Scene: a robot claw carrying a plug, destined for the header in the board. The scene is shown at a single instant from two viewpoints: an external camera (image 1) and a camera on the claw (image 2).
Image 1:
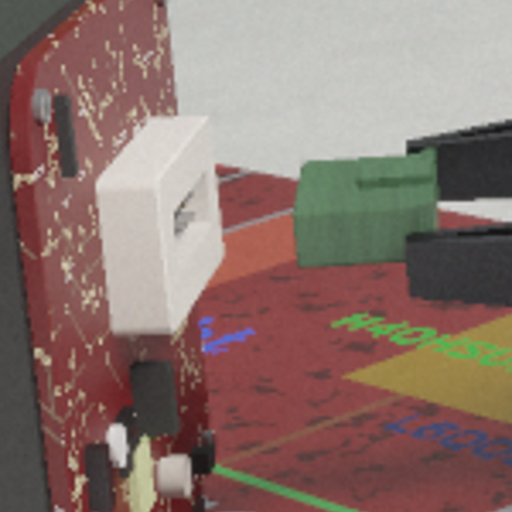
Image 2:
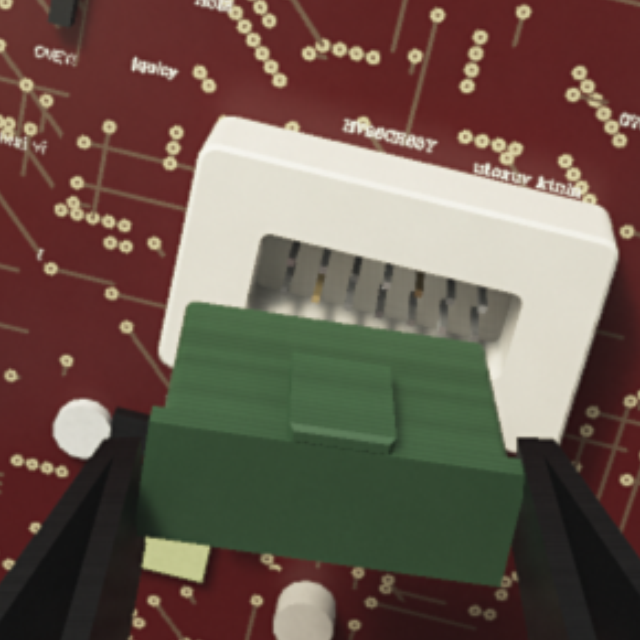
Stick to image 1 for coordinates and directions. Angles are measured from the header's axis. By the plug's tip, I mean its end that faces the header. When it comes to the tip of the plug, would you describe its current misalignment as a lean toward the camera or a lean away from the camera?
Toward
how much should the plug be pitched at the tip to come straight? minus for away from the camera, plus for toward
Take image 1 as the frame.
-6°
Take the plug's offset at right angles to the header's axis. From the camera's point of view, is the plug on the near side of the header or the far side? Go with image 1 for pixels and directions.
The near side.
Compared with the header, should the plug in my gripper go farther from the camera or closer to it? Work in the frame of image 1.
It should go farther from the camera.
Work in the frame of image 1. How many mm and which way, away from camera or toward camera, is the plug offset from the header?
3.8 mm toward the camera.
